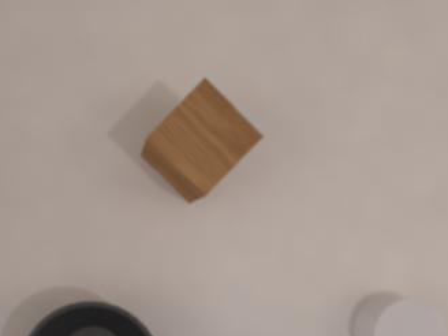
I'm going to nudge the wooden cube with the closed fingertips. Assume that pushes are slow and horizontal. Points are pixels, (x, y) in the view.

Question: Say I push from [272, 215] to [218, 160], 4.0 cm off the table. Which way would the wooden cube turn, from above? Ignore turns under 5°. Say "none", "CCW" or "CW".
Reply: none
